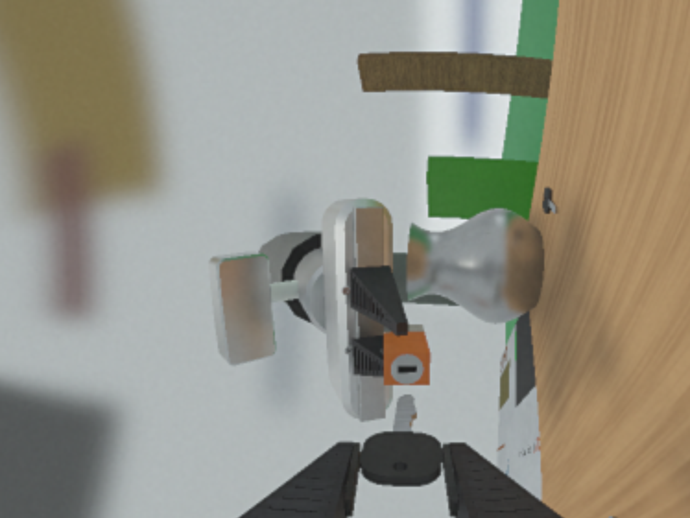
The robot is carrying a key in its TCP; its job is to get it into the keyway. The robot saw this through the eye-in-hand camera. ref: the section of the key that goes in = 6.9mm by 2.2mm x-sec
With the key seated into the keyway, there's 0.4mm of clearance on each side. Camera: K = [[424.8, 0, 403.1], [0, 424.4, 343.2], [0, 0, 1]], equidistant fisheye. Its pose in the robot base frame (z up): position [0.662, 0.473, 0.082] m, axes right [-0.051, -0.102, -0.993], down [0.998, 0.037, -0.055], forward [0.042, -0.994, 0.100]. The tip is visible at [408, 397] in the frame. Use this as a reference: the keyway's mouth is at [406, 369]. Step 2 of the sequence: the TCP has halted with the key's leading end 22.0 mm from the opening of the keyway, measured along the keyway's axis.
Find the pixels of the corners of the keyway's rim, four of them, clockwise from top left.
[397, 366], [416, 365], [416, 372], [397, 372]

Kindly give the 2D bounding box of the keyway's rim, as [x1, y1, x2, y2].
[397, 365, 416, 372]

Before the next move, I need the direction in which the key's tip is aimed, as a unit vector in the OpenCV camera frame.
[0.06, -0.33, 0.94]

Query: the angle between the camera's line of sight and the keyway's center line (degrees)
23°

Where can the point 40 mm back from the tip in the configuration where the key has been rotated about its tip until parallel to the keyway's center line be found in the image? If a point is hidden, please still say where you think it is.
[415, 463]

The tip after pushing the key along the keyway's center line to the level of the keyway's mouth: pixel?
[405, 372]

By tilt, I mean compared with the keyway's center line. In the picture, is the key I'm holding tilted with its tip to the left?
No

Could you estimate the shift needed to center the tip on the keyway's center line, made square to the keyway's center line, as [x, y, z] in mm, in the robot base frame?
[-1.3, 0.3, -0.6]

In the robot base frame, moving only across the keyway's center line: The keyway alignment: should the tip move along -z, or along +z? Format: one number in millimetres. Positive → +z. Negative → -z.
-0.6

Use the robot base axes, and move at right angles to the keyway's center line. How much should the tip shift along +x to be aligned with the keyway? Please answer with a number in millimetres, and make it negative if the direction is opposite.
-1.3

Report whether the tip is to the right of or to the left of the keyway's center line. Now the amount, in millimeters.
Left, 0.8 mm
